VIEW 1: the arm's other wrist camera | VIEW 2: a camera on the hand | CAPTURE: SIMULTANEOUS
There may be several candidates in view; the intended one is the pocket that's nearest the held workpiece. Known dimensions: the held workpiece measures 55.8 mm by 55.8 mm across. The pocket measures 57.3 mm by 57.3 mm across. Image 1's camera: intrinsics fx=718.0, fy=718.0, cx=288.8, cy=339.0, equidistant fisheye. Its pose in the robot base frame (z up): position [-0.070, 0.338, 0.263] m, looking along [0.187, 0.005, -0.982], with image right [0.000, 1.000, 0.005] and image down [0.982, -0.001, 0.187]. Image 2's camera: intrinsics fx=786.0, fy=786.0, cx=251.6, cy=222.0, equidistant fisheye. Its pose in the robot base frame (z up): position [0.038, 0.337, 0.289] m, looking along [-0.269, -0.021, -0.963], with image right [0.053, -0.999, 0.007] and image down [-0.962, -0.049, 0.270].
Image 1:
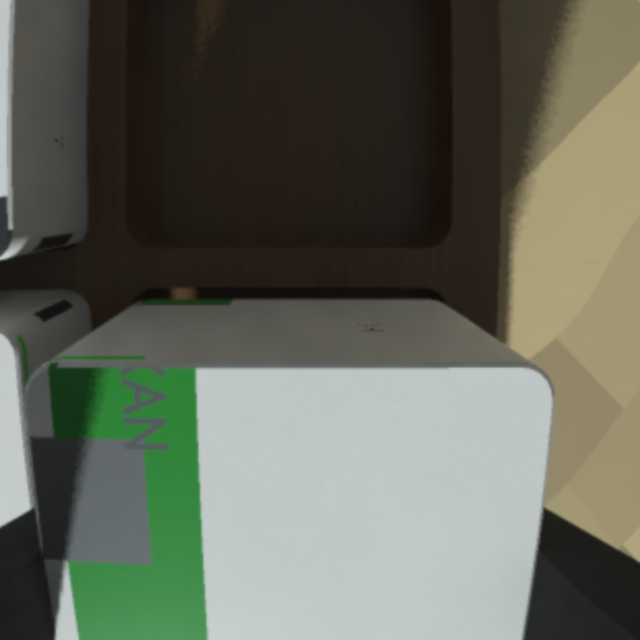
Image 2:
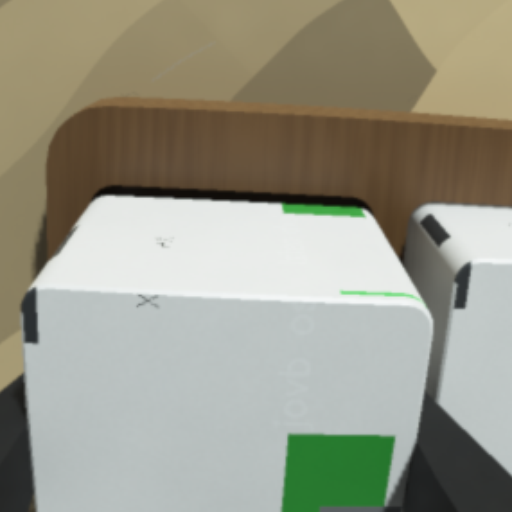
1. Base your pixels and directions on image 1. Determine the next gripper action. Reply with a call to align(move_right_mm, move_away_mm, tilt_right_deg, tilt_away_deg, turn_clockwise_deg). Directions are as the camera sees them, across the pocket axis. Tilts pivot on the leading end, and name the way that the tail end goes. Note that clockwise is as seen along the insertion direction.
align(0.0, -0.4, 0, 0, 0)
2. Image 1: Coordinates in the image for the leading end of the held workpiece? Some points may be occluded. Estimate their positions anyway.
x=289, y=458
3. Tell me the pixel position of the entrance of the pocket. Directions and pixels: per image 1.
x=289, y=443
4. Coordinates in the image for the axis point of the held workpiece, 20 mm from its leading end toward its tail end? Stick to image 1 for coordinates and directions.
x=289, y=504
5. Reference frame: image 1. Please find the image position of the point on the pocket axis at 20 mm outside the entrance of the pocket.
x=289, y=485
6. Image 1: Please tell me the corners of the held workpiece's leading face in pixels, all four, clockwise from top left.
x=123, y=299, x=454, y=299, x=435, y=592, x=142, y=592
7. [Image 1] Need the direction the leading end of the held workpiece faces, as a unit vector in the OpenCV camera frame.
[0.00, -0.19, 0.98]
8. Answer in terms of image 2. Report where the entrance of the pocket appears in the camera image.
x=226, y=324
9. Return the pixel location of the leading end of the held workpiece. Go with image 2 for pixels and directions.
x=226, y=336
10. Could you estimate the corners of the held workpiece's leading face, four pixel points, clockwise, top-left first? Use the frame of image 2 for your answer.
x=86, y=194, x=377, y=208, x=349, y=457, x=92, y=445
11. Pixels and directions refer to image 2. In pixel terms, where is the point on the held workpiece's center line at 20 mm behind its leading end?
x=224, y=382
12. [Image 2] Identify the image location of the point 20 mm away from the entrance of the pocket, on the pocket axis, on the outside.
x=224, y=366
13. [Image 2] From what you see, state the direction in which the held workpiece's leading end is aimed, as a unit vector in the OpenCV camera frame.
[-0.01, -0.27, 0.96]
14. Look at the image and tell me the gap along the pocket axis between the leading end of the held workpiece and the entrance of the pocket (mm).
7
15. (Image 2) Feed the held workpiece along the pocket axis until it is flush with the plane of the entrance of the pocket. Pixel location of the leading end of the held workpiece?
x=226, y=322
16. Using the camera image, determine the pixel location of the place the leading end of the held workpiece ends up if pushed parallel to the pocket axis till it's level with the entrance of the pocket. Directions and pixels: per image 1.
x=289, y=445
